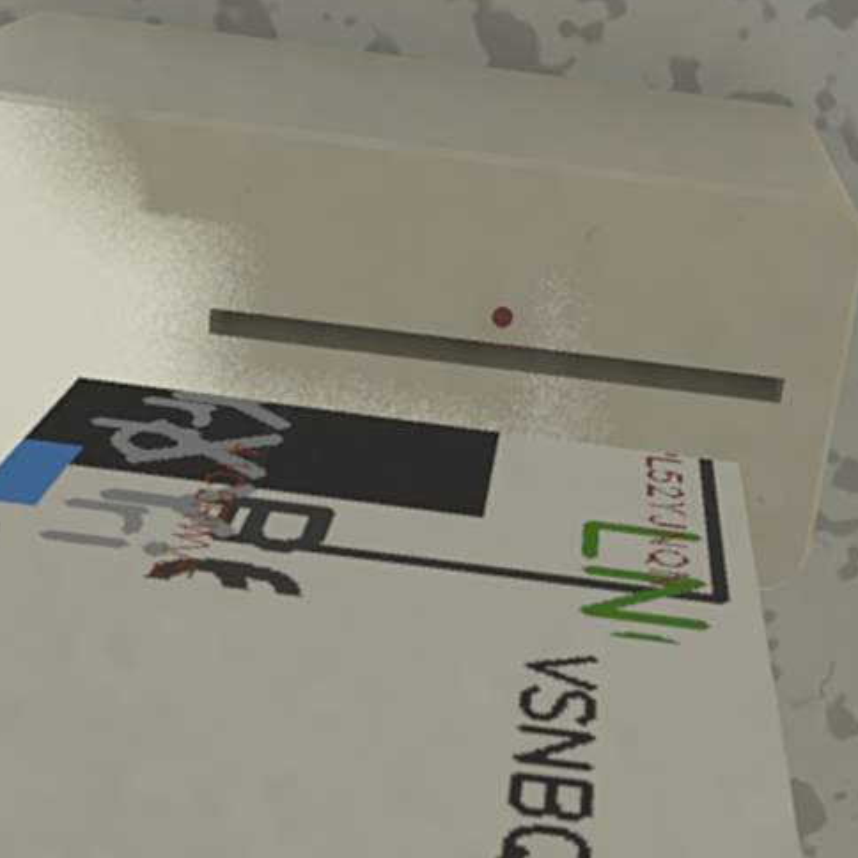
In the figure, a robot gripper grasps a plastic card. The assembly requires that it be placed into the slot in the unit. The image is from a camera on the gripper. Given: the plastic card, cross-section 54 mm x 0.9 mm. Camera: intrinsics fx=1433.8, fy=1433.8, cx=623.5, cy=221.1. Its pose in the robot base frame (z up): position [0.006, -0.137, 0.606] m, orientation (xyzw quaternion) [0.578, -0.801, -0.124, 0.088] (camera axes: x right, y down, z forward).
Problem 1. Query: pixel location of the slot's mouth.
(498, 356)
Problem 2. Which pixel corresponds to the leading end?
(411, 424)
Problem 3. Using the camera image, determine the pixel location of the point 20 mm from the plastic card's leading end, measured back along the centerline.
(369, 551)
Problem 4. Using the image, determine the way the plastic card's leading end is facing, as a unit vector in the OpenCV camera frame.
[0.00, -0.30, 0.95]
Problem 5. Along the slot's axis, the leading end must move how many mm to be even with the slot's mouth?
21.6 mm
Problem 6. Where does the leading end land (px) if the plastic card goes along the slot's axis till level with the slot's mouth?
(444, 326)
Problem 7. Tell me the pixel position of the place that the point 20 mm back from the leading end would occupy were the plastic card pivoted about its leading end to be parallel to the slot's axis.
(369, 551)
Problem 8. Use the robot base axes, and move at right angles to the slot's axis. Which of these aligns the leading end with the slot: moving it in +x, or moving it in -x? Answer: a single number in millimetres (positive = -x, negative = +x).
+4.5
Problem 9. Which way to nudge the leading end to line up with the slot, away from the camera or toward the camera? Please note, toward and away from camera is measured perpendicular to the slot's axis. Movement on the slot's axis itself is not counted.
away
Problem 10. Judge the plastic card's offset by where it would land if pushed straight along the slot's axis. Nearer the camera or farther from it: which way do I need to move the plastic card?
Farther from it.
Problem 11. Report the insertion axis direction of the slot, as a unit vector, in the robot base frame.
[0.00, 0.00, -1.00]
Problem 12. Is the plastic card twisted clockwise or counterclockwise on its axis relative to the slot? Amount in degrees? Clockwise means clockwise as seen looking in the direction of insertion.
0.7° clockwise
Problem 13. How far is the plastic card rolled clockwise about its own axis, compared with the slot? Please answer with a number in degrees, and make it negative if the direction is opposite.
+0.7
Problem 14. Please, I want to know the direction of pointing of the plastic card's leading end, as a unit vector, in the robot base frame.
[0.00, 0.00, -1.00]
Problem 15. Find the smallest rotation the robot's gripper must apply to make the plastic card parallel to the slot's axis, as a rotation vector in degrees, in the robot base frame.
[0, 0, 0]
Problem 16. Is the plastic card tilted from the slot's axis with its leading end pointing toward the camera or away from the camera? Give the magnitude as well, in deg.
0.0°
